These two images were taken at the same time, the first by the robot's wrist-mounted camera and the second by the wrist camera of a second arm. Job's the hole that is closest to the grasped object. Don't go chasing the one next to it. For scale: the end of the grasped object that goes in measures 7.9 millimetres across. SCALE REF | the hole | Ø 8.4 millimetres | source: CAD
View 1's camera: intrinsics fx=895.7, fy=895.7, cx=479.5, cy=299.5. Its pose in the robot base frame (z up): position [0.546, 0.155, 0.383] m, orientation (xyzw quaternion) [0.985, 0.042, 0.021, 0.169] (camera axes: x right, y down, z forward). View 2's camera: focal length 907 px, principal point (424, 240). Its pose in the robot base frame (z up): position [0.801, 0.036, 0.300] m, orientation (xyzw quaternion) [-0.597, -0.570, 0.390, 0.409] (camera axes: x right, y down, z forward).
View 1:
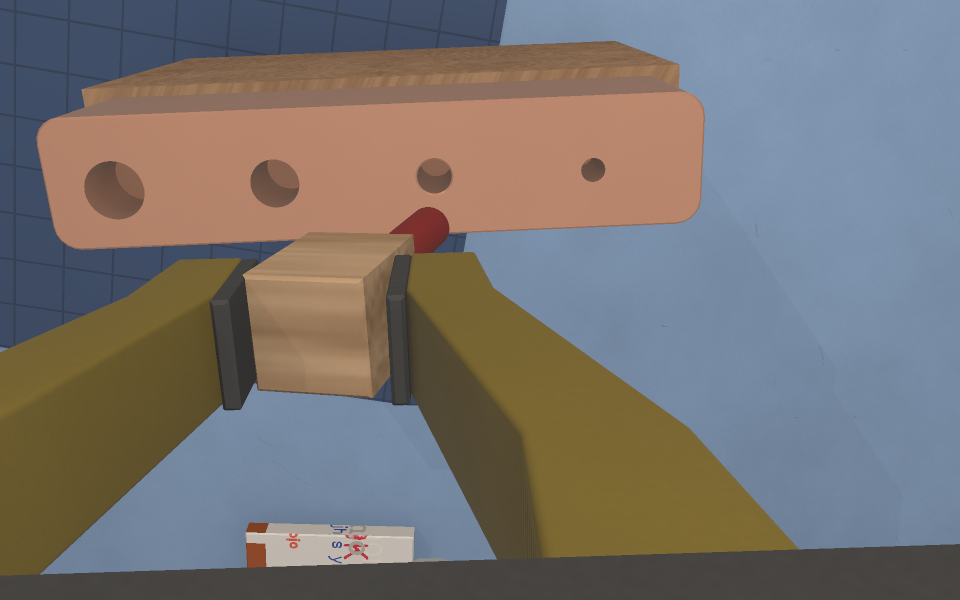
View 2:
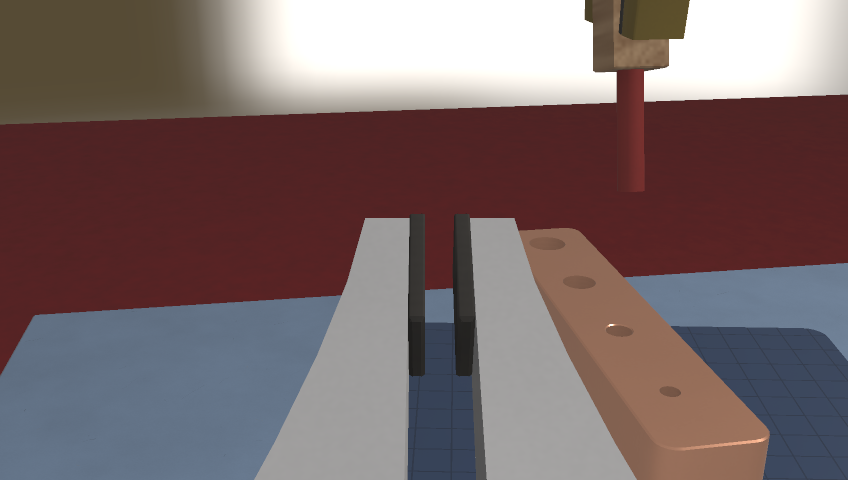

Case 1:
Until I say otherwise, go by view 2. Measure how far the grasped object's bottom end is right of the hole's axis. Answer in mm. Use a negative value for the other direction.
0
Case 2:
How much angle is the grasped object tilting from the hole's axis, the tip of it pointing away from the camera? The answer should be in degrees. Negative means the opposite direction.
-13.6
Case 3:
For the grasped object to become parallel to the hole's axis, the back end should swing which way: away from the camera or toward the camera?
Toward
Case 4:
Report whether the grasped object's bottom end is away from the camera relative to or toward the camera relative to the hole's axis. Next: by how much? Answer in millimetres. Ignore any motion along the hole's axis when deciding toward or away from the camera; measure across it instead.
0 mm
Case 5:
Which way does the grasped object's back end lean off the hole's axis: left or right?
Left
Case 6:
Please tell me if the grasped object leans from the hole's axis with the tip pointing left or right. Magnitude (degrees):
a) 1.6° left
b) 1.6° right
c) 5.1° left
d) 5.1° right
d
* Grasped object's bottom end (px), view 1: (429, 227)
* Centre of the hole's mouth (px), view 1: (434, 176)
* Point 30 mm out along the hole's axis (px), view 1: (431, 206)
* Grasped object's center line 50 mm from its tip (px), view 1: (331, 315)
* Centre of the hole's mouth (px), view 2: (619, 330)
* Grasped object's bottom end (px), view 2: (630, 191)
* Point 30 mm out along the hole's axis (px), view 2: (626, 242)
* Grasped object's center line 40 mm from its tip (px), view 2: (630, 55)
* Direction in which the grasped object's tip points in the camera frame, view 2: [0.03, 0.99, 0.12]
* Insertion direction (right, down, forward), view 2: [0.00, 0.93, 0.36]
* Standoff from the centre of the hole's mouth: 47 mm
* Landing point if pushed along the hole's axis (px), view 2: (618, 330)
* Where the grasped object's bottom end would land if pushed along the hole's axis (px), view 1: (434, 177)
